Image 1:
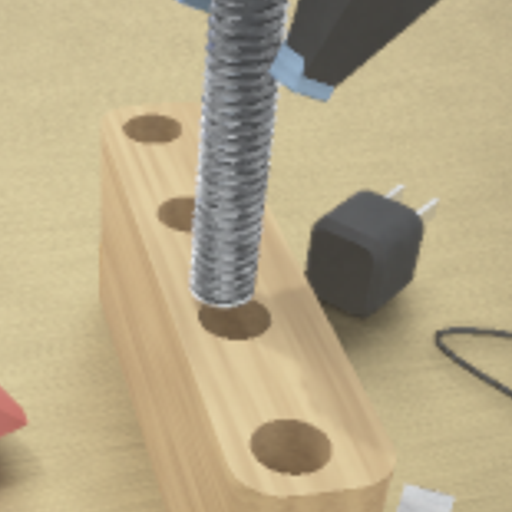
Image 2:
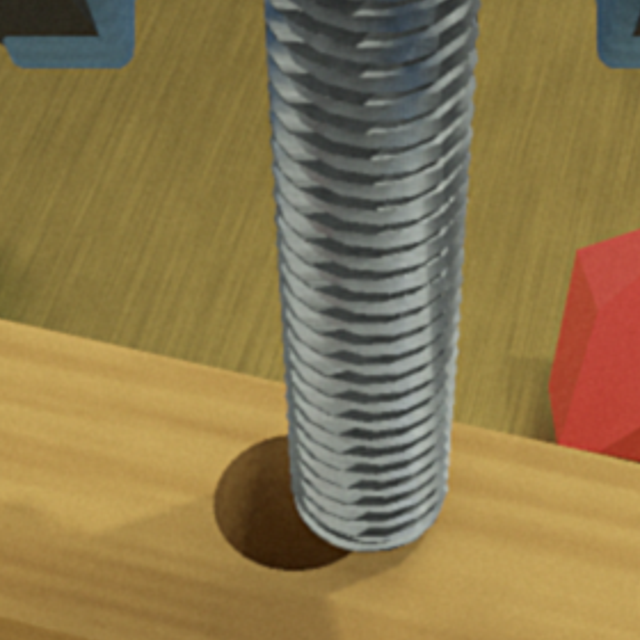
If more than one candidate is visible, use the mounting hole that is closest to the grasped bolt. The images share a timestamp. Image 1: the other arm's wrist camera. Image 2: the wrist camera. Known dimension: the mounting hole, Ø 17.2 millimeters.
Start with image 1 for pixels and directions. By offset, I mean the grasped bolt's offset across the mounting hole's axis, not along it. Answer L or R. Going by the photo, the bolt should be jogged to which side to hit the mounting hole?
R
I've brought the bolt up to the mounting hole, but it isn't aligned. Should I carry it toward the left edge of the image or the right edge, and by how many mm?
The right edge, 3.7 mm
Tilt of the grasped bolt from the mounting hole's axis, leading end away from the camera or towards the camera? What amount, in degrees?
0°
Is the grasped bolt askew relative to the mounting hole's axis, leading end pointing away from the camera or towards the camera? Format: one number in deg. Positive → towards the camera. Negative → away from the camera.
0
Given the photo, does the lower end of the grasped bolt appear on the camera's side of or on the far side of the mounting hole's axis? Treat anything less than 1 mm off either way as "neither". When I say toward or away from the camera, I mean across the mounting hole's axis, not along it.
Far side
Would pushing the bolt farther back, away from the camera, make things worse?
Yes
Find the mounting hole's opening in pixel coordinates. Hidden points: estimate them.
(234, 317)
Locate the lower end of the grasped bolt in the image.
(221, 290)
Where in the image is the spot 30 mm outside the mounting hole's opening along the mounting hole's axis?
(246, 204)
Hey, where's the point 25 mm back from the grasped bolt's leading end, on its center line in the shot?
(230, 196)
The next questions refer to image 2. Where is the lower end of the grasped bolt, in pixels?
(369, 491)
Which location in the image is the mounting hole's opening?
(296, 500)
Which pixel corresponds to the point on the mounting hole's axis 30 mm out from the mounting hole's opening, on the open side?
(285, 310)
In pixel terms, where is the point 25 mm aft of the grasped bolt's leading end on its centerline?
(370, 333)
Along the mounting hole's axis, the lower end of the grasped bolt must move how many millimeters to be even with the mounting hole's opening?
2.6 mm
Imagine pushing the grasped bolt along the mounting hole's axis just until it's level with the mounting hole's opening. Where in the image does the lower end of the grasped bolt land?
(369, 505)
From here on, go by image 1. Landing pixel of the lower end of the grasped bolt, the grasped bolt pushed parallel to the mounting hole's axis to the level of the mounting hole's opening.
(220, 299)
